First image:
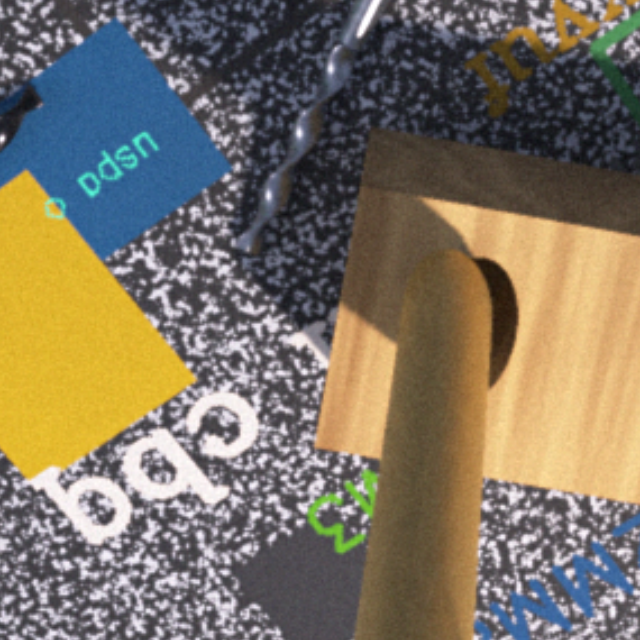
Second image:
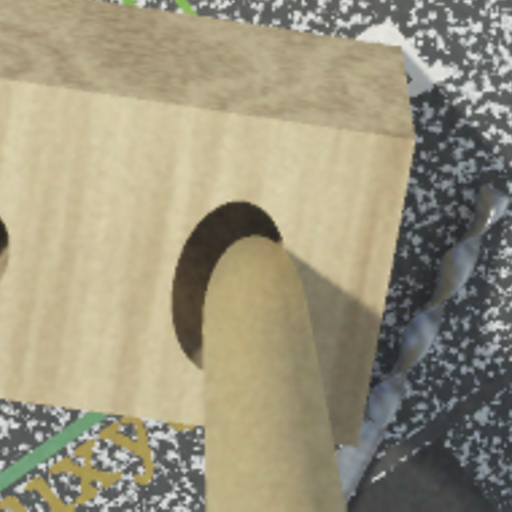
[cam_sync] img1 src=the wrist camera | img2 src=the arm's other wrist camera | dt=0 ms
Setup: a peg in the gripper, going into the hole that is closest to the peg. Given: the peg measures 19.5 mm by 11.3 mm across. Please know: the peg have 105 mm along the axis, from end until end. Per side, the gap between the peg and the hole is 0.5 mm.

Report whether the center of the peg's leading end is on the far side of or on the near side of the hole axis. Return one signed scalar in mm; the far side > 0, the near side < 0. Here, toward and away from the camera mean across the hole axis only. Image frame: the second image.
2.9
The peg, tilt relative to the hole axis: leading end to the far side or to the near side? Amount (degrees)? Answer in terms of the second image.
10° to the far side
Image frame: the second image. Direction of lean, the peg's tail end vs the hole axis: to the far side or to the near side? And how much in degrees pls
10° to the near side
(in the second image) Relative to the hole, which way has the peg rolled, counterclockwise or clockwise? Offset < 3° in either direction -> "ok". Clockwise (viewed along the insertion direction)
Counterclockwise
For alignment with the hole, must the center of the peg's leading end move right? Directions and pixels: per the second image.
No
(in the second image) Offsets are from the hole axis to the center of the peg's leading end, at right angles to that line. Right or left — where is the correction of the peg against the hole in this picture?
Left
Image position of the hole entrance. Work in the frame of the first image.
(468, 331)
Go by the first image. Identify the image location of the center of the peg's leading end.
(447, 316)
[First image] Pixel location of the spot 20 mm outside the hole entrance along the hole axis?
(470, 392)
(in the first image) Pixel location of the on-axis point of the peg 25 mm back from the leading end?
(435, 428)
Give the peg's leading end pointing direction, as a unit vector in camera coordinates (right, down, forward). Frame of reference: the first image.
[0.07, -0.52, 0.85]
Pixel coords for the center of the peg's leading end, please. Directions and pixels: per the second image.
(255, 326)
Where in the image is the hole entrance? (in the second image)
(229, 288)
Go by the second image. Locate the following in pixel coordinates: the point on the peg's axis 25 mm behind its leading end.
(263, 400)
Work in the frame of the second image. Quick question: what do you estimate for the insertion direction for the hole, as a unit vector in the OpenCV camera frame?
[-0.05, -0.22, 0.98]
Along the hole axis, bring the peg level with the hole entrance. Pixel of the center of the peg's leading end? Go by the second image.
(256, 314)
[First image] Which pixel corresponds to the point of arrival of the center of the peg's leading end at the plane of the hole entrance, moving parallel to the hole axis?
(447, 309)
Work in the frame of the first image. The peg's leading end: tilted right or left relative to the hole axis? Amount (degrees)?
3° right
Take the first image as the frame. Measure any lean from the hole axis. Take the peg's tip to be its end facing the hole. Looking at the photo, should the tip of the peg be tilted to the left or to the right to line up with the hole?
To the left.
